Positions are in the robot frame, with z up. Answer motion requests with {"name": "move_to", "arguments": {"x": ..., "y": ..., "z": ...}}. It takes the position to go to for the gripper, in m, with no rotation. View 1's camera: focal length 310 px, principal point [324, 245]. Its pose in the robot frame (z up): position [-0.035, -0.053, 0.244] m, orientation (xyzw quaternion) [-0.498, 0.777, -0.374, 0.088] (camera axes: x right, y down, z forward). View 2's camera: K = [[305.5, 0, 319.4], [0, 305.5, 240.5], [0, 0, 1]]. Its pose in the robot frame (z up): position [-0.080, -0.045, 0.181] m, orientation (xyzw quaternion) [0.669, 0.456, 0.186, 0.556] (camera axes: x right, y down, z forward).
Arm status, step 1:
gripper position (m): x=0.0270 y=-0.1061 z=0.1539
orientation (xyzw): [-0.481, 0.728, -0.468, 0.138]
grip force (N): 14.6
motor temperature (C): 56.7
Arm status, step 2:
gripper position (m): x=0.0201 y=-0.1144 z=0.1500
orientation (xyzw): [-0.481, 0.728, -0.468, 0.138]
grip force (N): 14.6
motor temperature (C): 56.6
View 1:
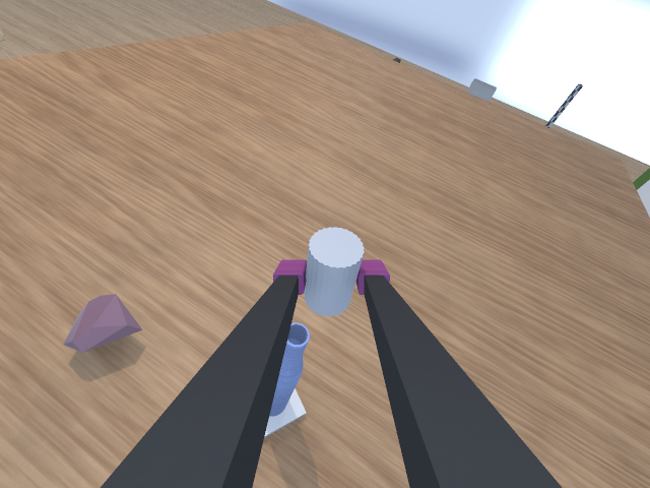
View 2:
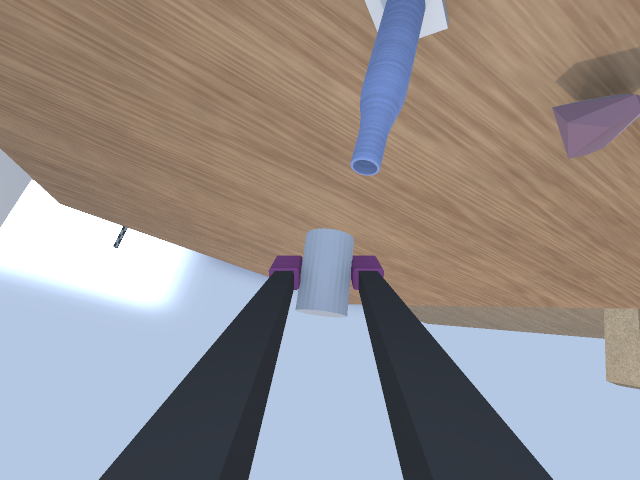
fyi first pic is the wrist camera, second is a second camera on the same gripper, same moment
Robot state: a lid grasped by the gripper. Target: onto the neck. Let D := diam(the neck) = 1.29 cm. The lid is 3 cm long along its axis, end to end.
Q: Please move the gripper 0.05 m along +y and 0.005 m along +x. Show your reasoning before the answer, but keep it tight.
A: Now at x=0.0201 y=-0.1144 z=0.1500
Move by x=0.0050 y=0.0500 z=0.0000
x: 0.0201 + 0.0050 = 0.0251
y: -0.1144 + 0.0500 = -0.0644
z: 0.1500 + 0.0000 = 0.1500
=> {"name": "move_to", "arguments": {"x": 0.0251, "y": -0.0644, "z": 0.1500}}
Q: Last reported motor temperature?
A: 56.6 C
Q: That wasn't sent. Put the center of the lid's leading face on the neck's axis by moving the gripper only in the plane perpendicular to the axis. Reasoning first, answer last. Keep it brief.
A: Now at x=0.0201 y=-0.1144 z=0.1500
Move by x=0.0030 y=0.0059 z=0.0000
x: 0.0201 + 0.0030 = 0.0231
y: -0.1144 + 0.0059 = -0.1085
z: 0.1500 + 0.0000 = 0.1500
=> {"name": "move_to", "arguments": {"x": 0.0231, "y": -0.1085, "z": 0.1500}}
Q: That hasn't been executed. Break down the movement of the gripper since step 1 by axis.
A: x=-0.0069 y=-0.0083 z=-0.0039
